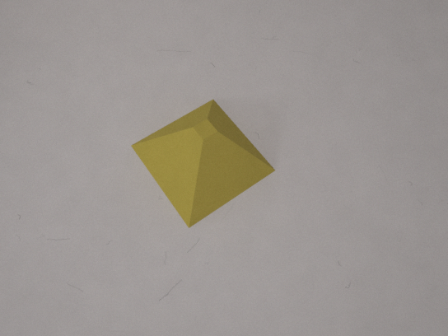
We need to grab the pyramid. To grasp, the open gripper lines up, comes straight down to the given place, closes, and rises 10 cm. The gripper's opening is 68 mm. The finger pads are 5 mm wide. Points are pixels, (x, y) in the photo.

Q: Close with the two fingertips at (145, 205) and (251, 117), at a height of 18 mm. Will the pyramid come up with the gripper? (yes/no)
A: no
